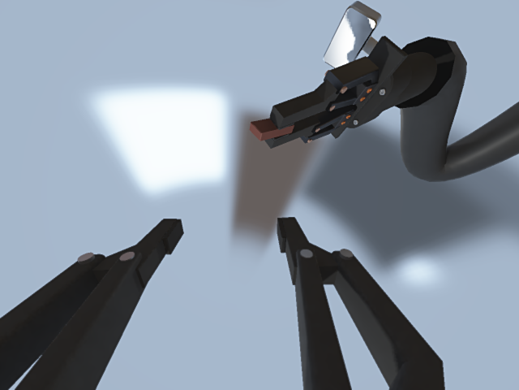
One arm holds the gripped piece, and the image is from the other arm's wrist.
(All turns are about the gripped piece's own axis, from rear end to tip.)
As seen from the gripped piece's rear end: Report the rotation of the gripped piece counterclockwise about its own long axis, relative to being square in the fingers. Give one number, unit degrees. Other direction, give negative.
-12
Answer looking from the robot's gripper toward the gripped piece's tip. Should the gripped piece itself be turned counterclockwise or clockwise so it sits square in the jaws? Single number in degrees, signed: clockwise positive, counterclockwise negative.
-12
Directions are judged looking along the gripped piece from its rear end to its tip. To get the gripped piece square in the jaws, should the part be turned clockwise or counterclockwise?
Counterclockwise
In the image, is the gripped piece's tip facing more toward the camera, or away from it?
Toward
